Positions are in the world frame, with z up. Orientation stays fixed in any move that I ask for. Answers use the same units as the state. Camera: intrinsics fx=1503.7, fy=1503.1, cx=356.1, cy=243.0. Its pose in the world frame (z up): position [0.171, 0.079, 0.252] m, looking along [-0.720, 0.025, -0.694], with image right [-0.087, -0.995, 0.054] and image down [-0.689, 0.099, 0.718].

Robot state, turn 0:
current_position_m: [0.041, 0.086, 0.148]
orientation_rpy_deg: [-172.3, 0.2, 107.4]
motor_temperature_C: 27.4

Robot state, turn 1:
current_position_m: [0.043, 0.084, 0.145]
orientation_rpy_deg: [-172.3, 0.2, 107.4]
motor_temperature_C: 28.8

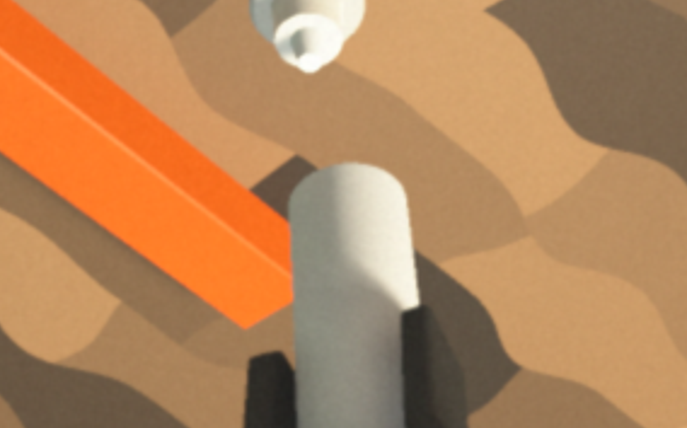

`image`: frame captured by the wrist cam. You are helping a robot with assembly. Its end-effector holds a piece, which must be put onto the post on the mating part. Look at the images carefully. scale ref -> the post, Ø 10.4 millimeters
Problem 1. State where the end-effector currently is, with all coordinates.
[0.043, 0.084, 0.145]
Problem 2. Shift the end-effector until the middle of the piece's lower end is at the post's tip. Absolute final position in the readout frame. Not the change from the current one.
[0.042, 0.088, 0.115]
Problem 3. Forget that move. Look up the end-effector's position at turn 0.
[0.041, 0.086, 0.148]
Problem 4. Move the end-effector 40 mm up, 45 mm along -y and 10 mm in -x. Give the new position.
[0.033, 0.039, 0.185]
